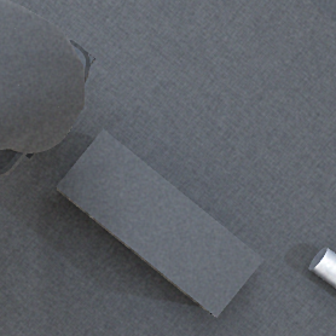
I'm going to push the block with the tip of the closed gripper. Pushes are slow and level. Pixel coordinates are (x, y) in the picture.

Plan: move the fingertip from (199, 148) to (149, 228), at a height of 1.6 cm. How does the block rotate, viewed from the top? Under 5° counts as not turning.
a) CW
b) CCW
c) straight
c

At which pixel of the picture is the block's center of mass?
(154, 222)

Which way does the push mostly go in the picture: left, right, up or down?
down
